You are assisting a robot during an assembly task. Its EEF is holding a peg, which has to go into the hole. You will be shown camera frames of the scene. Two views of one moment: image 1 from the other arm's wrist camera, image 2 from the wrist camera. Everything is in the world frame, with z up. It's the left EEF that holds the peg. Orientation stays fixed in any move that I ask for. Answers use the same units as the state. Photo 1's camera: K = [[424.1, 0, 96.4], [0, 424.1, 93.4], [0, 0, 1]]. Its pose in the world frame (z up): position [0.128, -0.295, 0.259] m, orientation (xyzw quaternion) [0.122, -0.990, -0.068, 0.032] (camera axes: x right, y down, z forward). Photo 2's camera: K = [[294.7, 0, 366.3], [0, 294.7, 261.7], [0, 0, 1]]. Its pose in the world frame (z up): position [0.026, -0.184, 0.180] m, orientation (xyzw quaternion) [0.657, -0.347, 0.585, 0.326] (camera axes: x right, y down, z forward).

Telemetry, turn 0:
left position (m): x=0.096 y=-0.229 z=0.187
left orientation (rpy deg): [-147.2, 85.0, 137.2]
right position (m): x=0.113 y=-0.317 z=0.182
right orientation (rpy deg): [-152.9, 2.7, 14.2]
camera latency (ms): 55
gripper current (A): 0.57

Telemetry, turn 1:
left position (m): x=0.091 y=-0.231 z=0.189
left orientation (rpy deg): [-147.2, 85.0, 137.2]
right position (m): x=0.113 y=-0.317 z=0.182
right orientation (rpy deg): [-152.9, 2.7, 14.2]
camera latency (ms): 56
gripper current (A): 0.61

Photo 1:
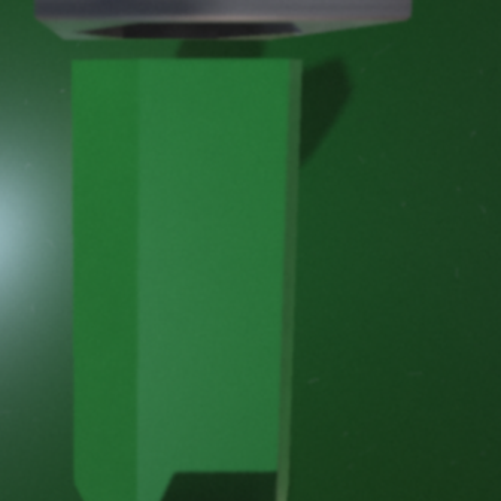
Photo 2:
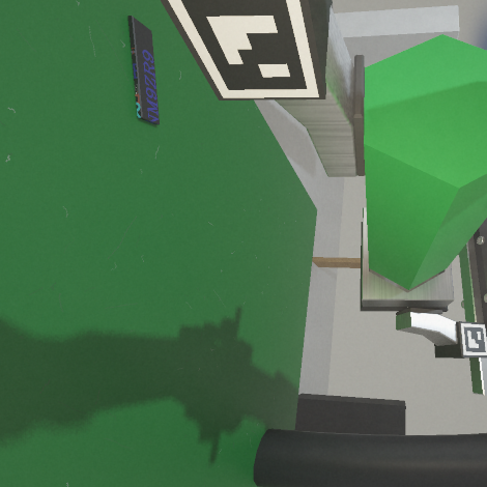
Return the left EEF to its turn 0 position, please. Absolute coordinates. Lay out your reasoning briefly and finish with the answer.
Now at x=0.091 y=-0.231 z=0.189
Move by x=0.005 y=0.002 z=-0.002
x: 0.091 + 0.005 = 0.096
y: -0.231 + 0.002 = -0.229
z: 0.189 - 0.002 = 0.187
So: x=0.096 y=-0.229 z=0.187

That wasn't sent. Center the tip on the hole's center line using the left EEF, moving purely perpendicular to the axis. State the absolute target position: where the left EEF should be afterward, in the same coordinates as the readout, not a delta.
x=0.091 y=-0.231 z=0.189

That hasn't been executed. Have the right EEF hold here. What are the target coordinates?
x=0.113 y=-0.317 z=0.182
